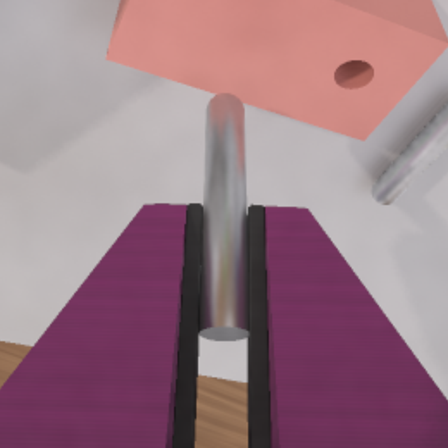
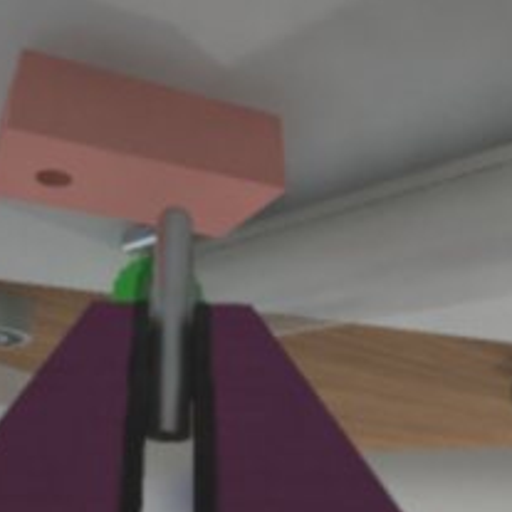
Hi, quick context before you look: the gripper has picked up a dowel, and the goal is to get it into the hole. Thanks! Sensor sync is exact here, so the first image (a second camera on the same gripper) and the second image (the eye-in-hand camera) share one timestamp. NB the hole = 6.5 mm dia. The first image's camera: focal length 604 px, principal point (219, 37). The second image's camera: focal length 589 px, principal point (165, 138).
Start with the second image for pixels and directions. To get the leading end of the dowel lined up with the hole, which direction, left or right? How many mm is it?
20.7 mm left
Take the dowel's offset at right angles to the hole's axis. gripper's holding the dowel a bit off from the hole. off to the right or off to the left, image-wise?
to the right
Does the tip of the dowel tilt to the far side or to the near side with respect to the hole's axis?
far side
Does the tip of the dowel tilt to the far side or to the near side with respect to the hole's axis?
far side
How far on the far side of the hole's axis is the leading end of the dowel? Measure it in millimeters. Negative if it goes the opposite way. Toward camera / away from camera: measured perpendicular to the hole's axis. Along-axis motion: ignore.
-2.5
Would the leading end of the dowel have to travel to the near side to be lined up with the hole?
no
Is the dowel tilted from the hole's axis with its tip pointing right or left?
right
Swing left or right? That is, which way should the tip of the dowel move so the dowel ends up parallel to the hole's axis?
left
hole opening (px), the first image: (353, 74)
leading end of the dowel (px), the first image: (225, 96)
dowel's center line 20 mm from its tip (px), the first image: (224, 218)
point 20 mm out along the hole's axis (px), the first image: (375, 175)
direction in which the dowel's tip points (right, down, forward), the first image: [0.01, -0.75, 0.66]
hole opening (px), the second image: (53, 178)
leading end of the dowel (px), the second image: (175, 208)
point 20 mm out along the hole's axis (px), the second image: (37, 295)
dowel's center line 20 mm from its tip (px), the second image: (171, 326)
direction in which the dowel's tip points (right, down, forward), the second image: [0.04, -0.76, 0.64]
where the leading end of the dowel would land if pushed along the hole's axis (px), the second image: (175, 180)
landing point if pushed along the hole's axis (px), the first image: (225, 73)
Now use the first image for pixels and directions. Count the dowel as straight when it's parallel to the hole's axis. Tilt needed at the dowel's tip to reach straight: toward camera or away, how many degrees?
Away, 9.1°
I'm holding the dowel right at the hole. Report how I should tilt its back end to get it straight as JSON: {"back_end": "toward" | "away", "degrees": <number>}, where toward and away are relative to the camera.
{"back_end": "toward", "degrees": 9.1}
